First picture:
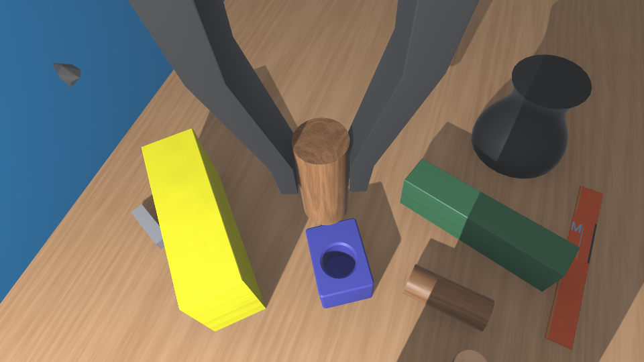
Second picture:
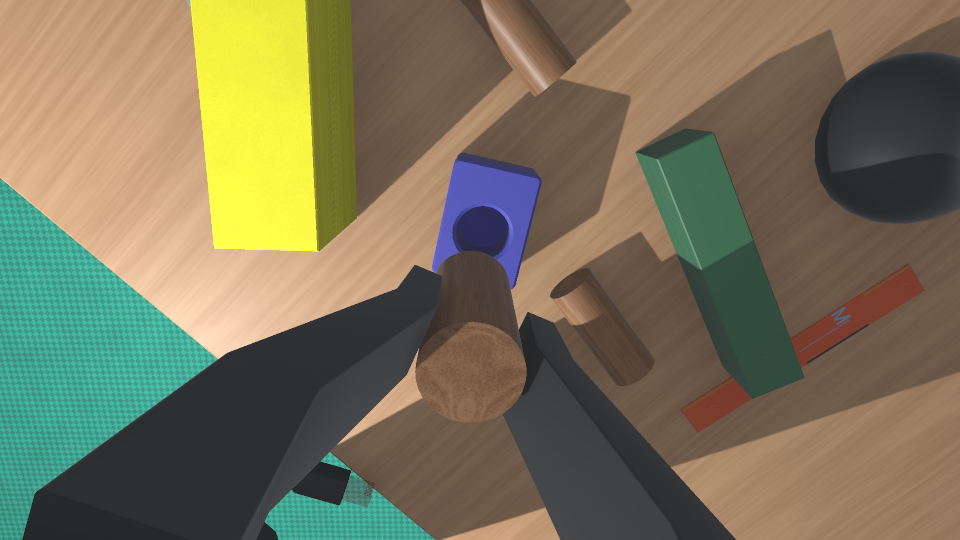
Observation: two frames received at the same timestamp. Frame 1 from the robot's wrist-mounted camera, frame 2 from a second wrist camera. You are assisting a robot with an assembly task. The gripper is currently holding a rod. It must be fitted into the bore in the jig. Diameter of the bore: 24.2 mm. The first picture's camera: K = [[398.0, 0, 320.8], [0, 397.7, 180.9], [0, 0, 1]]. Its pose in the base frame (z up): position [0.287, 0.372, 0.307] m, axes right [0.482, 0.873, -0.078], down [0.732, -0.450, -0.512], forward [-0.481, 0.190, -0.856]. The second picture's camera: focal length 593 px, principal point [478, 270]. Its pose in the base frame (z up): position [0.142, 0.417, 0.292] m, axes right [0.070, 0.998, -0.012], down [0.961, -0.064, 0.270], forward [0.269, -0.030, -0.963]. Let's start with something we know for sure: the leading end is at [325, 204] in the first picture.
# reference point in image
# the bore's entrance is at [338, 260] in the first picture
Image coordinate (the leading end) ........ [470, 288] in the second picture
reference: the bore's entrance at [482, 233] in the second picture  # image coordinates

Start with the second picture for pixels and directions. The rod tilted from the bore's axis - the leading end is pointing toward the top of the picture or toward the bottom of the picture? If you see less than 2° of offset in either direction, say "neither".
neither
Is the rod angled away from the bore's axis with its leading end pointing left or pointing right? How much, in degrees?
left, 1°
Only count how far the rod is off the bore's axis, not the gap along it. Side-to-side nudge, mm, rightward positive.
3 mm
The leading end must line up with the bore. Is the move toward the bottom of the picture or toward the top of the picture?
down
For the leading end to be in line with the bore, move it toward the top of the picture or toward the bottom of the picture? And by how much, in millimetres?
down, 1 mm
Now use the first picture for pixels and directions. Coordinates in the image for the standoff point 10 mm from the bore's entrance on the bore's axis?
[338, 255]
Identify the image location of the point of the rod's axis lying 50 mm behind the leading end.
[321, 151]
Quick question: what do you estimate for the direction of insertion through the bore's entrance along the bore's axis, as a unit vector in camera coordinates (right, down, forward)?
[0.08, 0.51, 0.86]
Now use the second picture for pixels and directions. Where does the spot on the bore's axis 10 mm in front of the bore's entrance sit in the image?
[482, 238]
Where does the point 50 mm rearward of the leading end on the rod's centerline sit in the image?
[470, 358]
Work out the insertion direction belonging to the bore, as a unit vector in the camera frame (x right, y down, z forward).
[0.01, -0.27, 0.96]
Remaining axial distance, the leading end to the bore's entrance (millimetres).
86 mm
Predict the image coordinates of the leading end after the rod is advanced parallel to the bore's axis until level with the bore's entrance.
[475, 230]
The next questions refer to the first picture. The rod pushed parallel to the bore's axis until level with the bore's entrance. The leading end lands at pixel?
[334, 260]
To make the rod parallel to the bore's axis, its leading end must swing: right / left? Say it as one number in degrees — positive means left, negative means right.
-2
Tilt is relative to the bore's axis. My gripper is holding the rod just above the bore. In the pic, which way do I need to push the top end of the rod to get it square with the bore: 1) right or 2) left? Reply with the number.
2
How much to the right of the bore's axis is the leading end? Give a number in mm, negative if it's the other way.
-3
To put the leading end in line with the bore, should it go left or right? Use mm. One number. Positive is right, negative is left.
3
